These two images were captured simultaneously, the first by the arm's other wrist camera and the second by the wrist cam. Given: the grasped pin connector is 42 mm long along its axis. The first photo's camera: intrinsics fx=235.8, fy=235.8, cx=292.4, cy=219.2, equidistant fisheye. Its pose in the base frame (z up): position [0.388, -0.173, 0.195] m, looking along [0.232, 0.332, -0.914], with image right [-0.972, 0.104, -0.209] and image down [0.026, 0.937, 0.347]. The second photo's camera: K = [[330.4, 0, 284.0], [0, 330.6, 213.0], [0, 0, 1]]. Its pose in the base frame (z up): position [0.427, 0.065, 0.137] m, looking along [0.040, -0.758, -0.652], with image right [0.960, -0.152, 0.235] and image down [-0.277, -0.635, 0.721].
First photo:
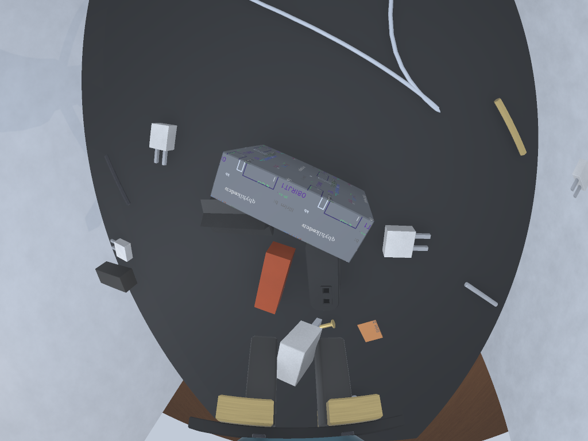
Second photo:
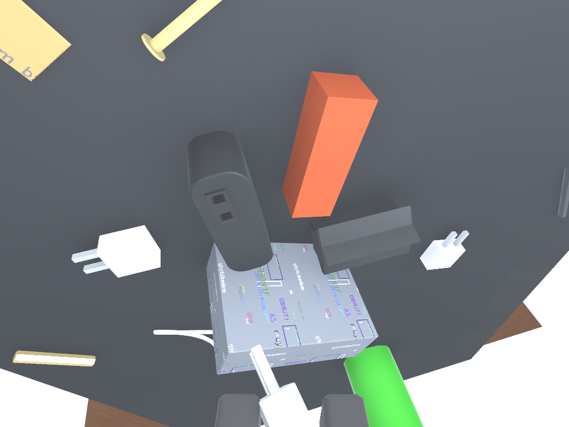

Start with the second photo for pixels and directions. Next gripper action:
Tilt the grasped pin connector's back end 14 degrees to the left and 15 degrees nearer to the camera, pivoting on its tip. Twist it 12 degrees anticlockwise, as seen from its back end. Shift the grasped pin connector 3.3 mm to the left and 18.9 mm nearer to the camera. Then slide it straight in.
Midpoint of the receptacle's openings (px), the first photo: (326, 296)
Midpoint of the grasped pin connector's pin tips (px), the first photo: (316, 328)
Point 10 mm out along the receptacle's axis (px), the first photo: (325, 303)
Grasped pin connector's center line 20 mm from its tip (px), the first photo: (304, 344)
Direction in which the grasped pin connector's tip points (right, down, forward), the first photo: [0.42, -0.06, 0.91]
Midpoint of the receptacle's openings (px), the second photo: (222, 209)
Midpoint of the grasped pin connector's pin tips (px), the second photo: (254, 349)
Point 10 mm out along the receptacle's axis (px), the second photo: (224, 226)
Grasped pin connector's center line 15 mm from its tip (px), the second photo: (271, 389)
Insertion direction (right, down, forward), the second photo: [-0.24, -0.72, 0.65]
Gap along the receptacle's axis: 57.3 mm
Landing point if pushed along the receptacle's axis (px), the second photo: (233, 234)
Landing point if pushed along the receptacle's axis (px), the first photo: (325, 278)
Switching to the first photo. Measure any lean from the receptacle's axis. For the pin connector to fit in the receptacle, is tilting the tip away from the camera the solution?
No
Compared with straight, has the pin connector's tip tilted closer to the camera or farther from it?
Farther from the camera.
